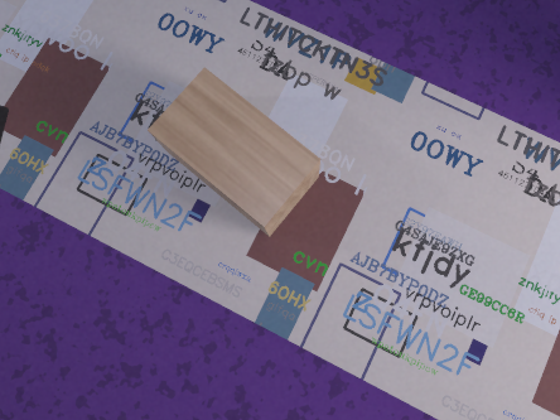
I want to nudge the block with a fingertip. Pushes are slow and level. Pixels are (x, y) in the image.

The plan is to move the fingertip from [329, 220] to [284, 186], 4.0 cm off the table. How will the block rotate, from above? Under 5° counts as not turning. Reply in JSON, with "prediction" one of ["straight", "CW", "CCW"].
{"prediction": "straight"}
